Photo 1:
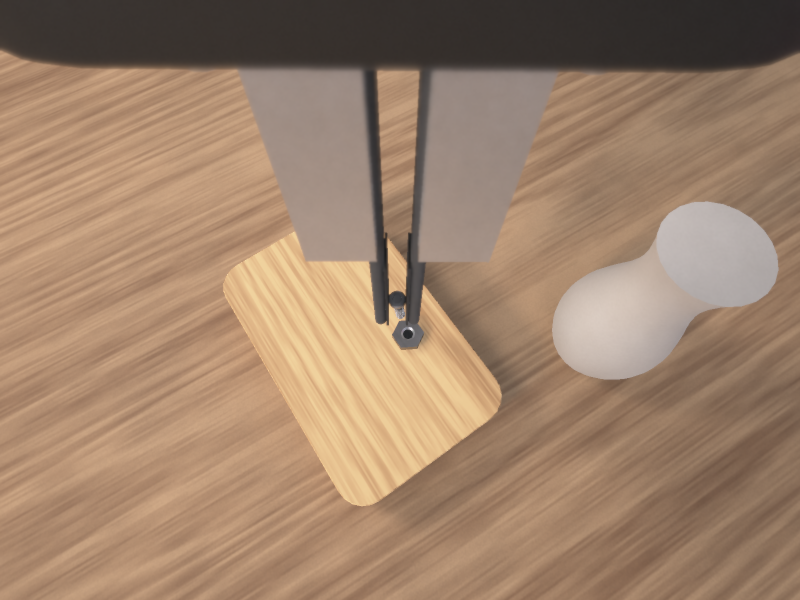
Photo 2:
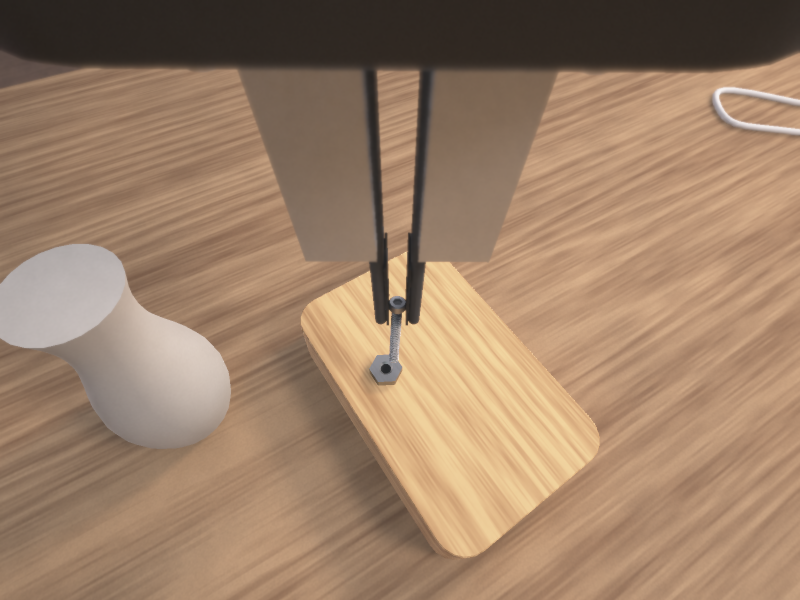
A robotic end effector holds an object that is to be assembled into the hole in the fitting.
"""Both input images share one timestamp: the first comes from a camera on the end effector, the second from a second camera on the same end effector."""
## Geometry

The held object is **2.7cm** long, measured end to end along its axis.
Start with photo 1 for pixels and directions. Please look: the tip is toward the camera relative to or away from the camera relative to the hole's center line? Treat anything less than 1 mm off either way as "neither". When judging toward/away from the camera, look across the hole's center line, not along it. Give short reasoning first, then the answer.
Photo 1: tip at (400, 314), hole at (408, 333)
Photo 2: tip at (393, 359), hole at (385, 367)
Let g be the gap along the axis, d the offset away from photo 1's camera, and s the offset to the right in photo 1
s ≈ -2.2 mm
In photo 1 it looks 6.1 mm out along the axis: 0.27 g + 0.96 d + 0.03 s = 6.1
In photo 2 it looks 2.7 mm out along the axis: 0.39 g - 0.92 d - 0.04 s = 2.7
Solving: g = 13.1 mm, d = 2.7 mm
Answer: Away
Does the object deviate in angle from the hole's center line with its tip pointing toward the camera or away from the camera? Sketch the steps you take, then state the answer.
If it were straight, the object would be seen about 18° from end-on
It's seen about 9° from end-on
Its tail end leans 18 - 9 = 9° toward the camera, so its tip points away from the camera
Answer: Away
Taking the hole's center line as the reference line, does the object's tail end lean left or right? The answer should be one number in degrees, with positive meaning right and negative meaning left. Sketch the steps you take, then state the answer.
Tip at (400, 314)
20 mm back along its center line: (398, 303)
If it were straight, that would be at (399, 292)
The difference has a component of 1.5 px left
At about 3.58 px/mm, that's 1.5 / 3.58 = 0.4 mm
Its tail end leans asin(0.4 / 20) = 1° that way, so its tip points right
Answer: -1
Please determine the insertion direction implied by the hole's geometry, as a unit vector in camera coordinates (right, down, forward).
[0.02, 0.35, 0.94]
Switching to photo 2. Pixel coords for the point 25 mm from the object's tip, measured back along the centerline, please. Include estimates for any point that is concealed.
(397, 306)
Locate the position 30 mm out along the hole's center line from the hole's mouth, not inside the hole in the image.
(386, 325)
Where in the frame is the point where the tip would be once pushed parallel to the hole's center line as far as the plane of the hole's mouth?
(392, 375)
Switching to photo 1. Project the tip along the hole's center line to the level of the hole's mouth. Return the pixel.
(401, 326)
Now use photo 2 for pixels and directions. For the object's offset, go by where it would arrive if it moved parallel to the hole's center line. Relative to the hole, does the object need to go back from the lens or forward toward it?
Back from the lens, 2.6 mm.
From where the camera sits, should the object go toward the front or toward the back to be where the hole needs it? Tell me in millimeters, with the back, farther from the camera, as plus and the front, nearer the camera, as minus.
+2.6 mm
